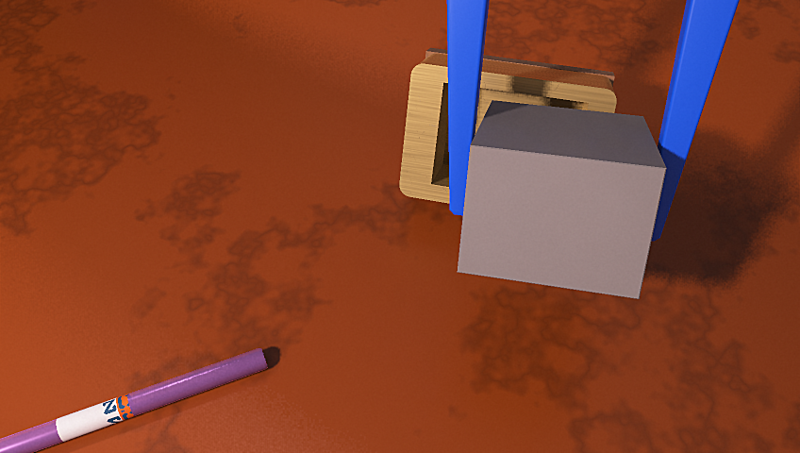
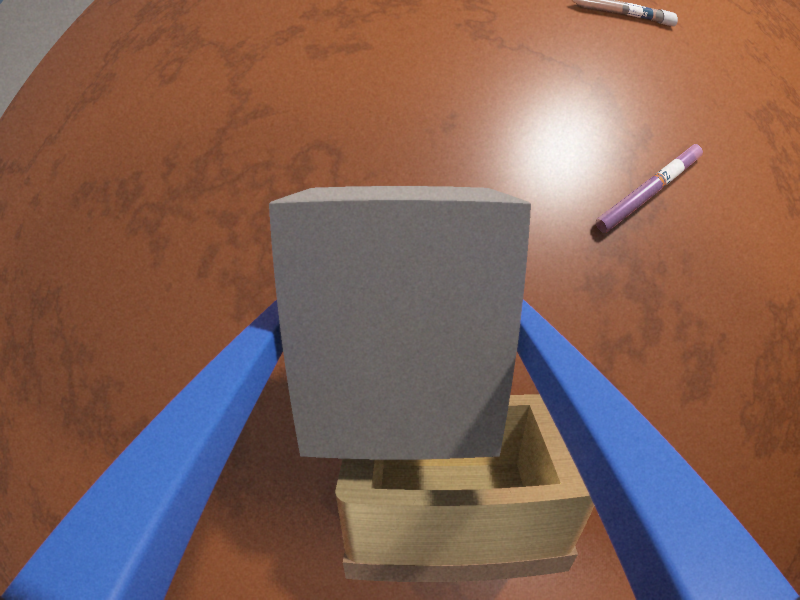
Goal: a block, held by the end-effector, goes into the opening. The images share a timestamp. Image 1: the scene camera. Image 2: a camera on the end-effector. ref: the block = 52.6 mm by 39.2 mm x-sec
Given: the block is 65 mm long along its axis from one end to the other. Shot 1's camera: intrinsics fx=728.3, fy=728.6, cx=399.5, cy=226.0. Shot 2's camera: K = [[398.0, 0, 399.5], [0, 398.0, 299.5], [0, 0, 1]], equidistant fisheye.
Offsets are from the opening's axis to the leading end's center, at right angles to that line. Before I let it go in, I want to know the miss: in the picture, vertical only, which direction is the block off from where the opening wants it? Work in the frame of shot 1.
Down

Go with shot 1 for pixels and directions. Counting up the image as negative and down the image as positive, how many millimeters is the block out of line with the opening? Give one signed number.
+2.3 mm

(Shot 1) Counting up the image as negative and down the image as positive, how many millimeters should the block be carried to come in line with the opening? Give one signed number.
-2.3 mm

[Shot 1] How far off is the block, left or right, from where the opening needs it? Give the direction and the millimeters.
19.6 mm right

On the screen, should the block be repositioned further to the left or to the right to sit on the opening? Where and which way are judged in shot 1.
It should be repositioned further to the left.

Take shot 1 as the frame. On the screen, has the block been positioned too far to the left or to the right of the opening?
It has been positioned too far to the right.

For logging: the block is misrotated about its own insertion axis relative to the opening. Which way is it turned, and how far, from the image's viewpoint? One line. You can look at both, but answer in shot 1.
counterclockwise 2 degrees
